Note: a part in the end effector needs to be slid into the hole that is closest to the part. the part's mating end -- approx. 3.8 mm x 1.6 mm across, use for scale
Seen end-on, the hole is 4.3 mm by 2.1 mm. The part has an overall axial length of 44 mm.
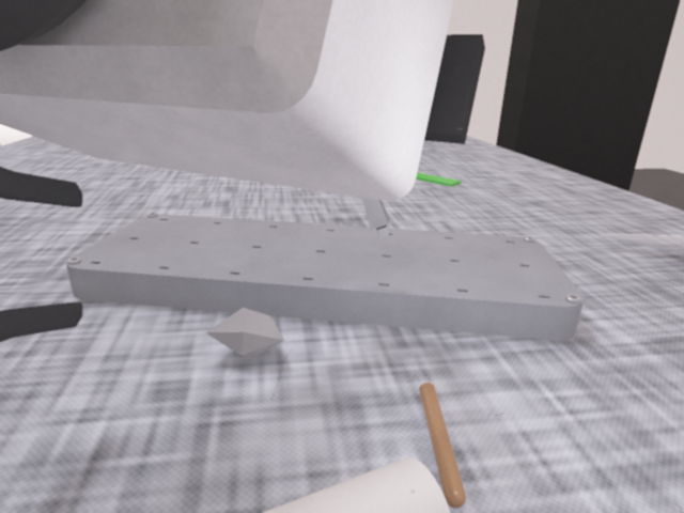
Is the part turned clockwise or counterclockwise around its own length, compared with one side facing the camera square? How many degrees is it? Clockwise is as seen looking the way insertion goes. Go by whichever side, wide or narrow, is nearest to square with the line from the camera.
Can't tell exactly from this view: somewhere between 28.0° clockwise and 21.0° counterclockwise. I'd look again from closer, or from another side.

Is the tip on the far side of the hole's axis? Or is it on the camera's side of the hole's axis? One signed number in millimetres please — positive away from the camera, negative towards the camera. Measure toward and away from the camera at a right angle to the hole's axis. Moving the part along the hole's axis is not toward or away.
-2.7

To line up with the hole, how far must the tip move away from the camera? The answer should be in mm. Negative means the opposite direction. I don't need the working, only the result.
+2.7

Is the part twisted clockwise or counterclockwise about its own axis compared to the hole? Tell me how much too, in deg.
Hard to tell from this view: probably between 25.0° clockwise and 24.0° counterclockwise. A closer look or another angle would help.

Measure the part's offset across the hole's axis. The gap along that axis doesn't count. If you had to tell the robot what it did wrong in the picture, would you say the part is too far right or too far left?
I'd say it's too far left.

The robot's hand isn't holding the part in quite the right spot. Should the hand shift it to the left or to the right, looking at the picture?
It should shift it to the right.

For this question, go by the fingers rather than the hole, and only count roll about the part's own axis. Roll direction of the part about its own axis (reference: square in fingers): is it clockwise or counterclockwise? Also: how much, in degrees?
Can't tell exactly from this view: probably between 1.0° clockwise and 48.0° counterclockwise. A closer look or another angle would help.

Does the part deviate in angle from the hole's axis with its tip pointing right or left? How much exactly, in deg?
right, 21.8°

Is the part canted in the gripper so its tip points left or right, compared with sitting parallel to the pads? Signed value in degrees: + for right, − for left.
+20.1

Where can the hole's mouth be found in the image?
(383, 284)

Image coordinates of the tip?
(384, 235)

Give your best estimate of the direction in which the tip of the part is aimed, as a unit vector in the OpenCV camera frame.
[0.35, 0.88, 0.33]

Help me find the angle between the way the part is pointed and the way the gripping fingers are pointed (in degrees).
57.8°

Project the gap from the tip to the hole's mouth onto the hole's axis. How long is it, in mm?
21.8 mm

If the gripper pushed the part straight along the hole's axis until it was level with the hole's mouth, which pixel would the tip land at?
(380, 287)
